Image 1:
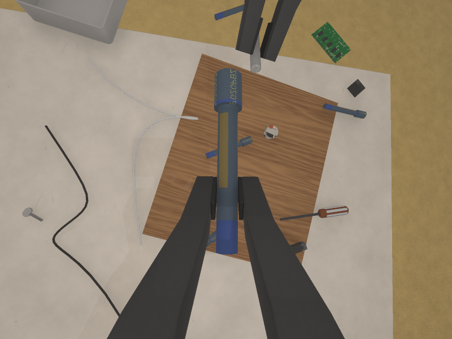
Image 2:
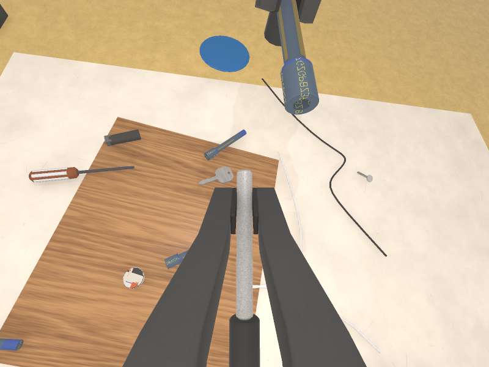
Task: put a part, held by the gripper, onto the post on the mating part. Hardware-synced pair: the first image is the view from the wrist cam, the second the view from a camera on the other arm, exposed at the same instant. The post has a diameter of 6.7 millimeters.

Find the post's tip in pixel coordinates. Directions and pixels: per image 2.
(244,171)
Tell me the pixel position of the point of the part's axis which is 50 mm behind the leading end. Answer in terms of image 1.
(227,174)
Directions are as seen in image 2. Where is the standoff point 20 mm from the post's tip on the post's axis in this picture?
(244,128)
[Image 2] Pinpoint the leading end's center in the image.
(301,104)
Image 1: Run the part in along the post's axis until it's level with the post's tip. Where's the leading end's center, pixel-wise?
(228,40)
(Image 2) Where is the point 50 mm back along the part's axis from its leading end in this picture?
(287,16)
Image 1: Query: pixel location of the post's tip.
(255,69)
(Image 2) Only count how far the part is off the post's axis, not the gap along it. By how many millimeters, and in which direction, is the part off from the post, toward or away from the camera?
10.7 mm toward the camera
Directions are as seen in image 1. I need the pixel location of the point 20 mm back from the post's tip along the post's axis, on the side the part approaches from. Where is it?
(257,96)
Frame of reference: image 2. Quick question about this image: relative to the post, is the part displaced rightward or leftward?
It's displaced rightward.
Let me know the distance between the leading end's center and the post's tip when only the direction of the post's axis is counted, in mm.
24.2 mm
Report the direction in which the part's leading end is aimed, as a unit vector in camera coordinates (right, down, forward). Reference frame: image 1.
[0.01, -0.98, 0.18]
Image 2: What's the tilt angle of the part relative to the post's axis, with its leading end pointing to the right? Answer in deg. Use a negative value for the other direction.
4
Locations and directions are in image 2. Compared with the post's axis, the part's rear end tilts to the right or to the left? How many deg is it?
left, 4°
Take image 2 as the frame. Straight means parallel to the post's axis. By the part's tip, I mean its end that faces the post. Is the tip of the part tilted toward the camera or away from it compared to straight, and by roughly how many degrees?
Toward the camera, 8°
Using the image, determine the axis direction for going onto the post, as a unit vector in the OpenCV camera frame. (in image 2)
[0.00, 0.98, -0.18]
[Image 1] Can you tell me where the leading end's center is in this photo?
(228,76)
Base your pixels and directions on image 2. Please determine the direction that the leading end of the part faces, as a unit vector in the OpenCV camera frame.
[0.05, 0.95, -0.32]
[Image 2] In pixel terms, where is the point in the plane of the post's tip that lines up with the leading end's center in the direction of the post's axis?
(304,162)
